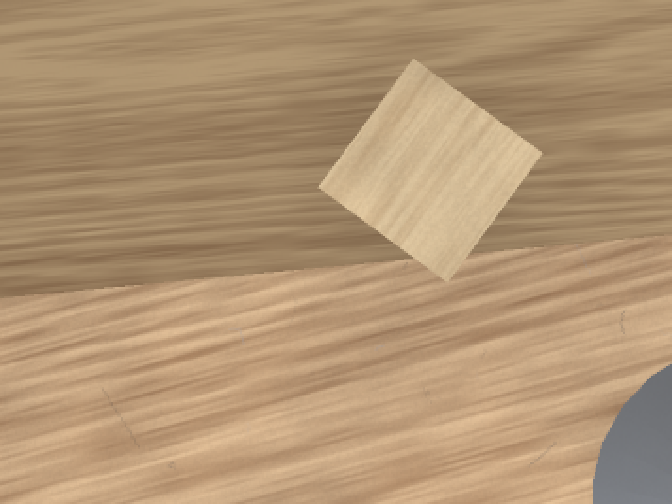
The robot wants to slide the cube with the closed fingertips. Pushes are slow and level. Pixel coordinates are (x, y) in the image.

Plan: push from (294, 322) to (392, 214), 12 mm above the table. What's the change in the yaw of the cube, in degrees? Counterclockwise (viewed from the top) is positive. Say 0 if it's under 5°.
0
